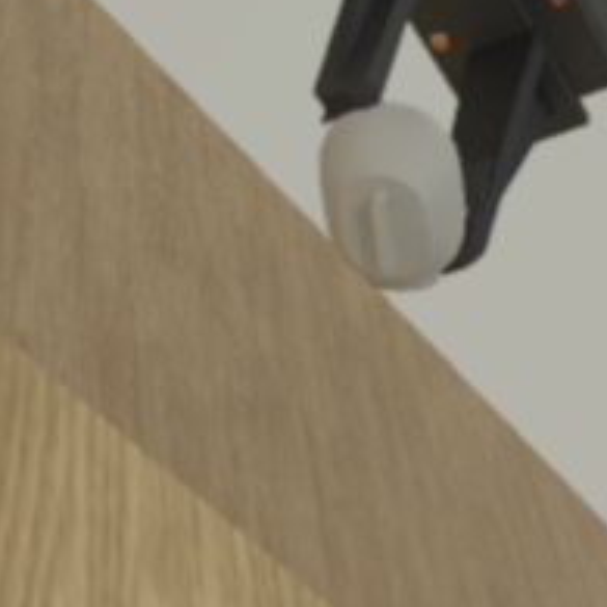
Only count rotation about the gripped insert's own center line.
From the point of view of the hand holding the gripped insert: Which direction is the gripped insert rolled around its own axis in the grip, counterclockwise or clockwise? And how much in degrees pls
counterclockwise, 26°

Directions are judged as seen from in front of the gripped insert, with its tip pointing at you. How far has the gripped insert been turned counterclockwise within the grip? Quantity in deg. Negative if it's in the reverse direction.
-26
